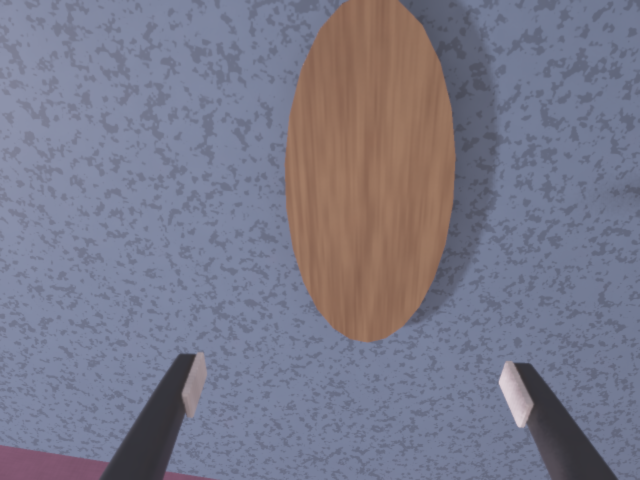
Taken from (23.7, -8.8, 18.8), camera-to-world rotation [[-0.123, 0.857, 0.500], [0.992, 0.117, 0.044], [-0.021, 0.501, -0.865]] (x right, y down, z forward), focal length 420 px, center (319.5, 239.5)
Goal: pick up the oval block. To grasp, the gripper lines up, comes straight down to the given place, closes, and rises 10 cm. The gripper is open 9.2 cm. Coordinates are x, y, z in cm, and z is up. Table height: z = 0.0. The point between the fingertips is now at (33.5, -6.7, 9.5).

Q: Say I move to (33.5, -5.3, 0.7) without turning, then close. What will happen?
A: It's held firmly, and lifts cleanly.

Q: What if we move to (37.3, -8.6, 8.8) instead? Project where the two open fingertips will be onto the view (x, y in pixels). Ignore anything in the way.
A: (161, 417) and (411, 424)

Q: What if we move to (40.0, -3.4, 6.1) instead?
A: (297, 415) and (497, 421)

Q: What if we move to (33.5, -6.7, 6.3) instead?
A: (227, 300) and (472, 306)

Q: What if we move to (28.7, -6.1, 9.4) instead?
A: (227, 230) and (587, 239)

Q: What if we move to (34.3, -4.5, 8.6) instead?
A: (276, 368) and (547, 376)

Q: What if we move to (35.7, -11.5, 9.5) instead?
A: (61, 394) and (337, 402)

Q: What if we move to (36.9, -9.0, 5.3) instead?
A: (177, 341) and (388, 346)

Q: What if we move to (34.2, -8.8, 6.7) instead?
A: (169, 313) and (415, 320)
